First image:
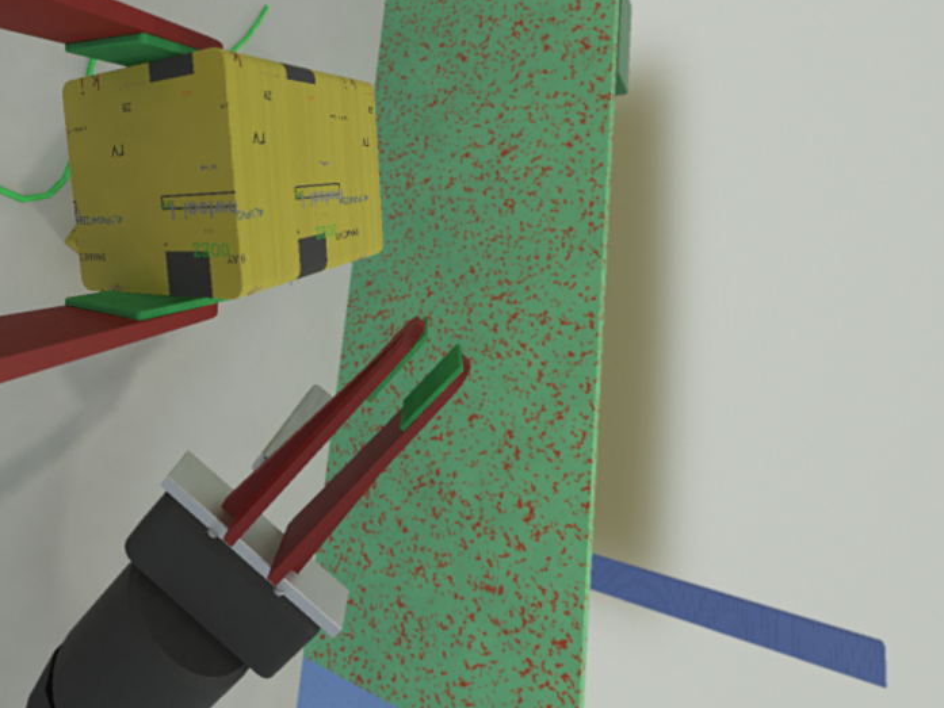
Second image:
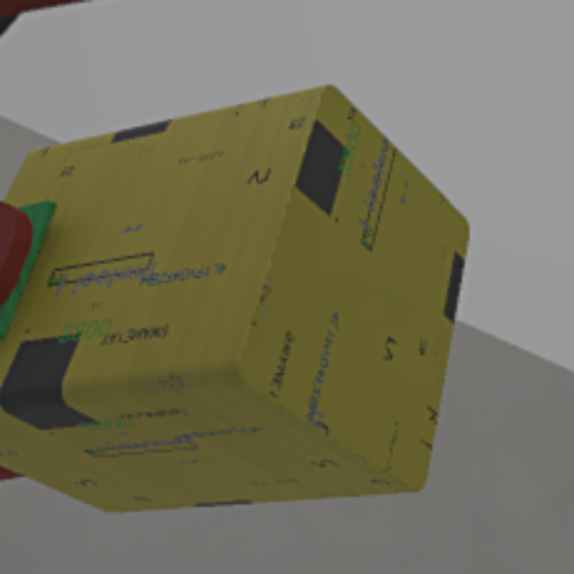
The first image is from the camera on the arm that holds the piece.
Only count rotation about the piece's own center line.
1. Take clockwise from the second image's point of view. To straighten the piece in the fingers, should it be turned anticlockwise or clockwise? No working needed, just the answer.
Anticlockwise
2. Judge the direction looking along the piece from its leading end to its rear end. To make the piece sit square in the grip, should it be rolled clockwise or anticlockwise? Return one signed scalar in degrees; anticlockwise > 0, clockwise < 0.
5
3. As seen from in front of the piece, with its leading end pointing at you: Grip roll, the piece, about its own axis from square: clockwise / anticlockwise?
Clockwise
